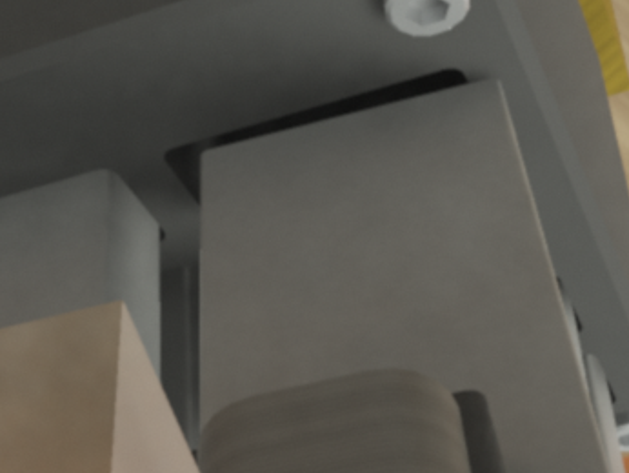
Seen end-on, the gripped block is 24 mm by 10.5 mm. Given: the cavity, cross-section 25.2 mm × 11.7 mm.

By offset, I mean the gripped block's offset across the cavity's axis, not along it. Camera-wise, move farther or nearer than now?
Farther

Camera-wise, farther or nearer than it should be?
Nearer

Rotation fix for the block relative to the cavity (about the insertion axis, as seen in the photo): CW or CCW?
CCW

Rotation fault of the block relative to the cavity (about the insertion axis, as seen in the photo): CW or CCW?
CW

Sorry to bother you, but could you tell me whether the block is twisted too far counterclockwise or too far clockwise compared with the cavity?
Clockwise

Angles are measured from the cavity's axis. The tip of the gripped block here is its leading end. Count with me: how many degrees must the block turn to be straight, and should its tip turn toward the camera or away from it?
18 degrees, toward the camera.

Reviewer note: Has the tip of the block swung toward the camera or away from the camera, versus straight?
The tip has swung 18° away from the camera.

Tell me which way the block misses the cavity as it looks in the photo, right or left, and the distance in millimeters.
Right, 2.4 millimeters
